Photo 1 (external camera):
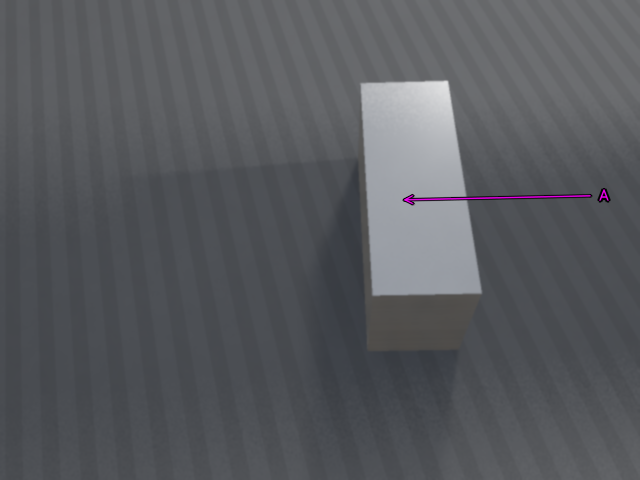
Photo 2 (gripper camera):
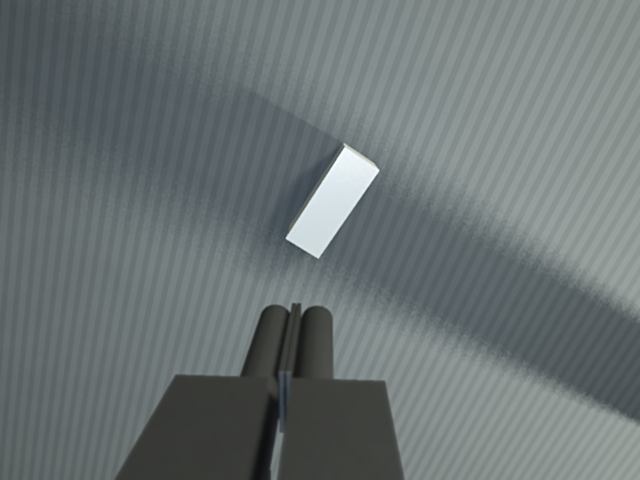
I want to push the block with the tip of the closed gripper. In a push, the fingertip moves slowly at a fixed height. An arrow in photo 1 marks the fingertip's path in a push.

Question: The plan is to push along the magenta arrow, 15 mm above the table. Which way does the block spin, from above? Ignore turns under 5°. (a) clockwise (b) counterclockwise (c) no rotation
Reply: b
